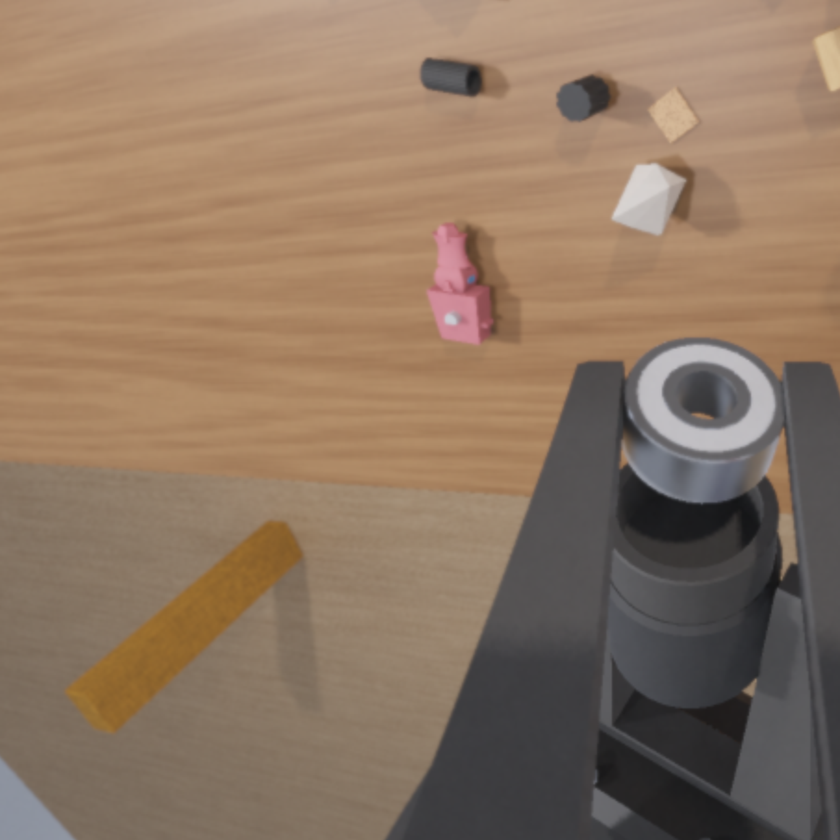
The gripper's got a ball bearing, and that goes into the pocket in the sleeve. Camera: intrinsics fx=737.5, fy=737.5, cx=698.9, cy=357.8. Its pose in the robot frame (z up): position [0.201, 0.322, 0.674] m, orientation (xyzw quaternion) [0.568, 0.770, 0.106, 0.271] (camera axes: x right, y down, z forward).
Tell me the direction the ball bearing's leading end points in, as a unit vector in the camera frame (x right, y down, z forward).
[-0.13, 0.68, 0.72]
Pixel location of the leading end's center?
[698, 436]
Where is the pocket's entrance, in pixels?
[690, 505]
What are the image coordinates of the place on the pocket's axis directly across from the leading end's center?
[689, 448]
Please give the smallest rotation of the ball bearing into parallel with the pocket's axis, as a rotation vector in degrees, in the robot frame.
[2, -4, 9]
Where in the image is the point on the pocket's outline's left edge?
[616, 506]
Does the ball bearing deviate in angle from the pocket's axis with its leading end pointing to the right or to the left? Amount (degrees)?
left, 7 deg
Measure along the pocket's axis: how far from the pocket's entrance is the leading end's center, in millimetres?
14.5 mm
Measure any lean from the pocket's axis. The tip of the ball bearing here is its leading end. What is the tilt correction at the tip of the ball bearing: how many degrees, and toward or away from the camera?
7° toward the camera
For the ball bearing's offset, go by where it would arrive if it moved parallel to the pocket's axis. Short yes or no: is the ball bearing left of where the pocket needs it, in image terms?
No
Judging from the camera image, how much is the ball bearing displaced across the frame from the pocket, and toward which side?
1.4 mm toward the right
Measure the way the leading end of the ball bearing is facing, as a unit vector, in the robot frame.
[0.97, 0.00, -0.24]
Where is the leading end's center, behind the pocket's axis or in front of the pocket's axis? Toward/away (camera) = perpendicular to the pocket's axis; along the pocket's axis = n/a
behind
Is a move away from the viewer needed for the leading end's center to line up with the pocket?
no
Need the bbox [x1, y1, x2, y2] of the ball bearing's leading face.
[621, 378, 773, 502]
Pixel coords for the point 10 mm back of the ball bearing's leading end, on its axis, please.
[706, 397]
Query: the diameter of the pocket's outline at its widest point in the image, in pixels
146 px
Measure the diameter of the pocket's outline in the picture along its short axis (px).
116 px
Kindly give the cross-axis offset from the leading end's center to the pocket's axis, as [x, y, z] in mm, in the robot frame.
[0.6, -0.4, 2.9]
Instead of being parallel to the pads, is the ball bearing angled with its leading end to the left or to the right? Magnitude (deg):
left, 7 deg
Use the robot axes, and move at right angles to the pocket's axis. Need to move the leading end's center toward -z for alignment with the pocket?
no
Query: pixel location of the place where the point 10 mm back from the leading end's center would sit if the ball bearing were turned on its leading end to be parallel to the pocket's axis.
[698, 391]
